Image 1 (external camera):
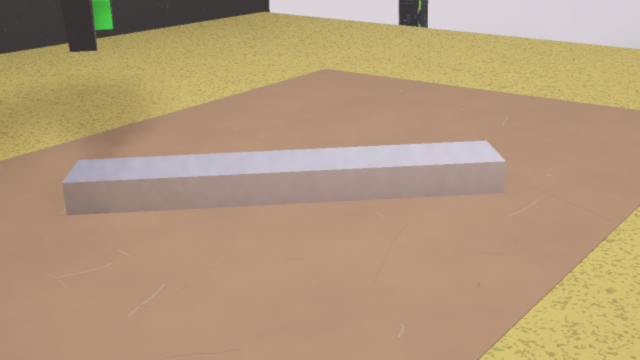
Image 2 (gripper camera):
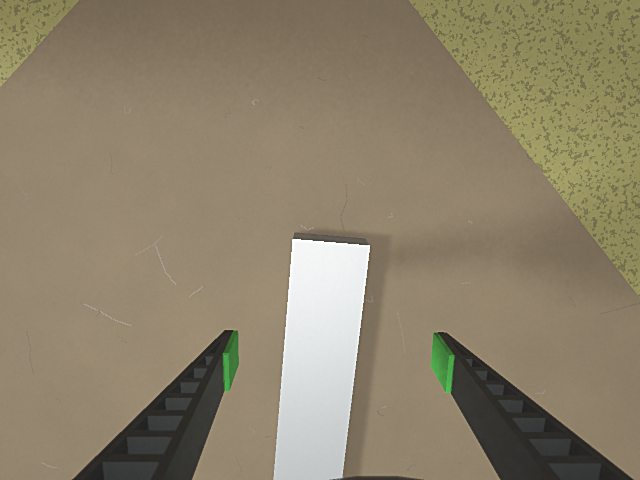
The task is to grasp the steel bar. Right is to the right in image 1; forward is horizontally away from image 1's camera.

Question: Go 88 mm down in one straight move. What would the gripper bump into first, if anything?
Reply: Nothing
